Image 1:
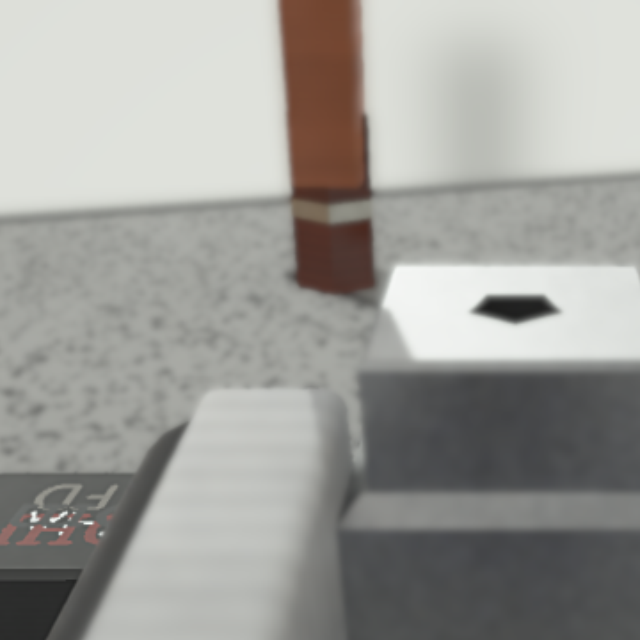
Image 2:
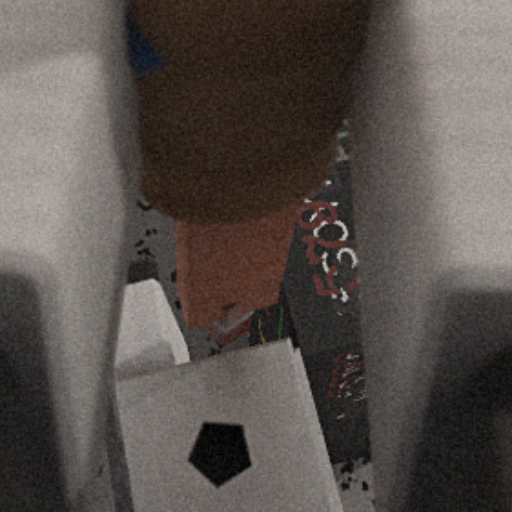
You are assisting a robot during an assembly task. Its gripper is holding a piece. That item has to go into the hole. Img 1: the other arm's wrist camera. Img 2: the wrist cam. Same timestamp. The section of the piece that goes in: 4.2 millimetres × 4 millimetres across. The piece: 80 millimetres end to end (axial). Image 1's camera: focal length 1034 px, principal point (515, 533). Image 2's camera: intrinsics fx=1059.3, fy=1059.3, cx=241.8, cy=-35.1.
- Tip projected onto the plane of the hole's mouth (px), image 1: (338, 291)

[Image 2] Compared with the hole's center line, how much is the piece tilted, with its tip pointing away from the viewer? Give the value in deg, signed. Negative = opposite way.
1

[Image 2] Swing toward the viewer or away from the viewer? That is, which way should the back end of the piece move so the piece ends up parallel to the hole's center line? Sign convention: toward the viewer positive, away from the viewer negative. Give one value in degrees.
-1
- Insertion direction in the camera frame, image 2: [0.00, 0.62, 0.78]
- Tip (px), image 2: (224, 320)

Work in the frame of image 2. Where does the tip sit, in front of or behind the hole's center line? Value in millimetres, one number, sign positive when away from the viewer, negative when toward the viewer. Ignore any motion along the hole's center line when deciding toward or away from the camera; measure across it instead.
10.0
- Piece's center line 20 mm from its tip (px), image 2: (234, 220)
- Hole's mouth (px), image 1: (515, 307)
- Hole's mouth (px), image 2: (220, 451)
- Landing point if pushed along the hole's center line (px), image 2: (224, 322)
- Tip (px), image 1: (337, 285)
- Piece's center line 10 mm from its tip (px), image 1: (326, 87)

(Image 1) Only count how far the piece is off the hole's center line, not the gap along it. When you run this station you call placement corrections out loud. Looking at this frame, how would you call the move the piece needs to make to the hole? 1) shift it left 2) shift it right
2
